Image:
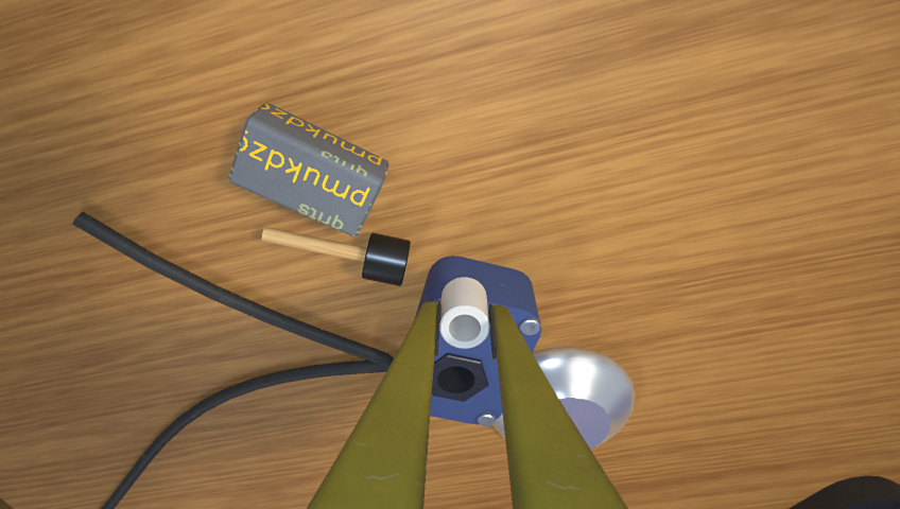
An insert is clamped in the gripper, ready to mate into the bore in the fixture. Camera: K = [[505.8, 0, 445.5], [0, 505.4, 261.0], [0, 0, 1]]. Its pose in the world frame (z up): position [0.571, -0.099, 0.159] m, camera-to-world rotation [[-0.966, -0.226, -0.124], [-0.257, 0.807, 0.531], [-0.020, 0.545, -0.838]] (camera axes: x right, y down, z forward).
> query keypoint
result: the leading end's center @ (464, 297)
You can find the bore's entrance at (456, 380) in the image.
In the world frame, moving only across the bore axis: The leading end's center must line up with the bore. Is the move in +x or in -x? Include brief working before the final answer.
Move right ≈ -2.8 mm, along [-0.96, -0.27, 0.00]
Move away from the camera ≈ 44.0 mm, along [-0.27, 0.96, 0.00]
x: -2.8 × -0.96 + 44.0 × -0.27 = -9.2 mm
Answer: -x

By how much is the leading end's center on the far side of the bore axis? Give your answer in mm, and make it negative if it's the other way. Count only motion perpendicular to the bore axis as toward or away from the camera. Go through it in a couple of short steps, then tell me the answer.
Leading end at (464, 297), bore at (456, 380)
Gap along the axis ≈ 7.4 mm
Pushed straight in, it lands at (463, 283)
Its miss has a component of 96.1 px towards the camera
Scale that way ≈ 2.19 px/mm
Offset = 96.1 / 2.19 = 43.9 mm
Answer: -43.9

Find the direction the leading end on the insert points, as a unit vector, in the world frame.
[-0.04, 0.15, -0.99]

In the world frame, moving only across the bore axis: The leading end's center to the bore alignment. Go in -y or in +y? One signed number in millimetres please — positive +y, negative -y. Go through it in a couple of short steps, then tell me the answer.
Move right ≈ -2.8 mm, along [-0.96, -0.27, 0.00]
Move away from the camera ≈ 44.0 mm, along [-0.27, 0.96, 0.00]
y: -2.8 × -0.27 + 44.0 × 0.96 = 43.0 mm
Answer: 43.0

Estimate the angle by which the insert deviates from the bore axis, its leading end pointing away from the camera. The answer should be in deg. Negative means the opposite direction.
9

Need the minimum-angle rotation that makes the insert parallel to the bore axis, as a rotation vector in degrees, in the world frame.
[-9, -2, 0]

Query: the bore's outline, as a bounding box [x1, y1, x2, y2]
[437, 366, 475, 393]

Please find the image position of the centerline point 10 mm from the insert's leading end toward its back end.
(464, 313)

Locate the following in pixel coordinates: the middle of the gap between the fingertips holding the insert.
(464, 308)

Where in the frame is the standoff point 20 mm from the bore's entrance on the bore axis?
(455, 424)

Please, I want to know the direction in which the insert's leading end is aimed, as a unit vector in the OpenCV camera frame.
[0.02, -0.41, 0.91]

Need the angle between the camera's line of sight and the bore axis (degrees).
46

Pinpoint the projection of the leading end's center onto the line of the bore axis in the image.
(455, 395)
